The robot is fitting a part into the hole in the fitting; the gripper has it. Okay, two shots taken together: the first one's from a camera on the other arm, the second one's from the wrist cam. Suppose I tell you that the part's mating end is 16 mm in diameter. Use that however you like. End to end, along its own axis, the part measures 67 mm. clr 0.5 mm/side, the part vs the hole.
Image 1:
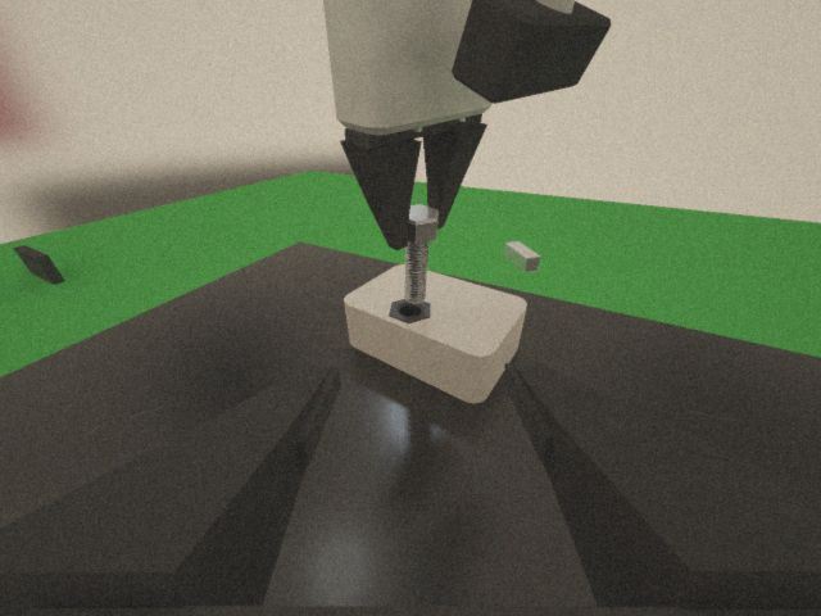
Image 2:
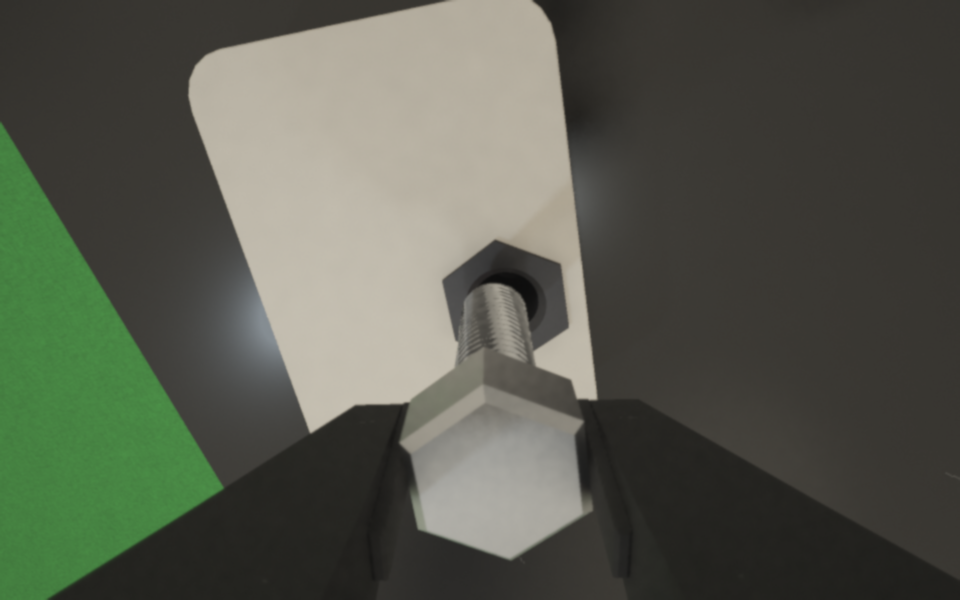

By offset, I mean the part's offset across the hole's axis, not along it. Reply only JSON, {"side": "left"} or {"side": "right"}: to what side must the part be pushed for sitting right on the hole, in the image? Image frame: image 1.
{"side": "left"}
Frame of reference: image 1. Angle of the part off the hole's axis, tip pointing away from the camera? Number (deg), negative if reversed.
7.7
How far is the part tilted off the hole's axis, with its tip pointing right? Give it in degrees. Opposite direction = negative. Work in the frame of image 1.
-1.7
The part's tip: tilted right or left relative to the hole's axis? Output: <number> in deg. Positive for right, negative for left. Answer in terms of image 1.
-1.7
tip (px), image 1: (415, 297)
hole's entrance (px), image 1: (410, 308)
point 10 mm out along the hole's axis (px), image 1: (410, 297)
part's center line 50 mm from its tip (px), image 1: (417, 237)
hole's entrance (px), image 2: (506, 305)
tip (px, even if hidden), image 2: (493, 312)
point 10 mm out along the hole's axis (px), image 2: (504, 322)
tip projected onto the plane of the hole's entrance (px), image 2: (496, 295)
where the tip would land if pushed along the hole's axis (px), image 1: (415, 308)
